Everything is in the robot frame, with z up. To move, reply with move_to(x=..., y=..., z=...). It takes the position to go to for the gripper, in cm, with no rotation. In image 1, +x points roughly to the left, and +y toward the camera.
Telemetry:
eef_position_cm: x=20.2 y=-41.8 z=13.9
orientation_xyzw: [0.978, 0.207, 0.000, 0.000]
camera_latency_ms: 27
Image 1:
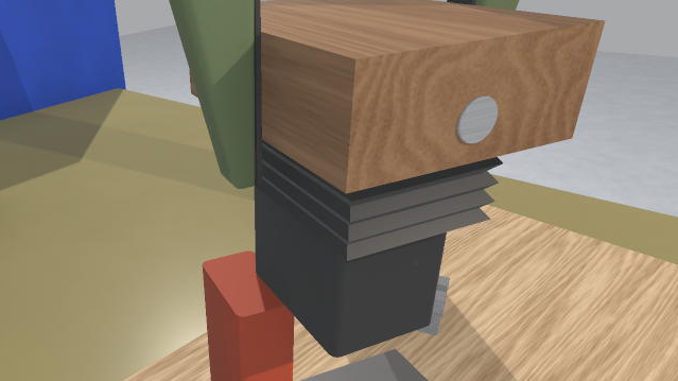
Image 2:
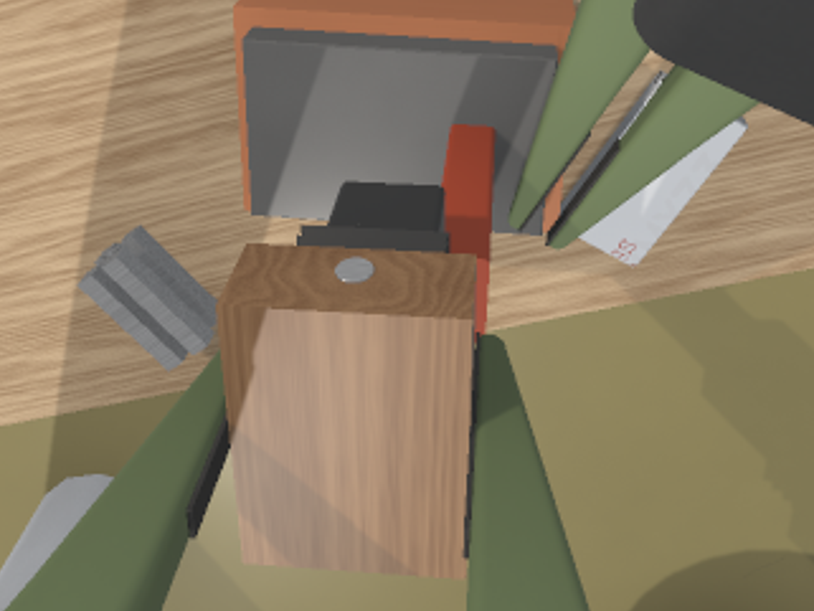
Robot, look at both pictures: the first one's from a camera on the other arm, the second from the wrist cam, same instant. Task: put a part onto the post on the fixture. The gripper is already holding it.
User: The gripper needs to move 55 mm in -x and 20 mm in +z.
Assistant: move_to(x=14.7, y=-41.8, z=15.9)
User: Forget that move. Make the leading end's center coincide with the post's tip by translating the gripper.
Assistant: move_to(x=22.0, y=-42.4, z=13.9)
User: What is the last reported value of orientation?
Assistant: [0.978, 0.207, 0.000, 0.000]
